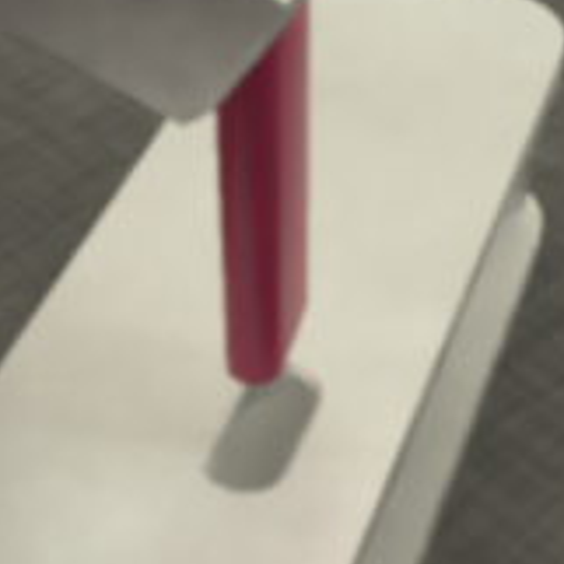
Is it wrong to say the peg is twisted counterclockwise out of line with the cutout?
No

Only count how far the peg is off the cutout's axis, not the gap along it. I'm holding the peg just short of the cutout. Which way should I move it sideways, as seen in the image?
Left.

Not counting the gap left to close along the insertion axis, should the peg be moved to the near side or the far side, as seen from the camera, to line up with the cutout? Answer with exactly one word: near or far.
near

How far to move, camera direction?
1.8 mm toward the camera.
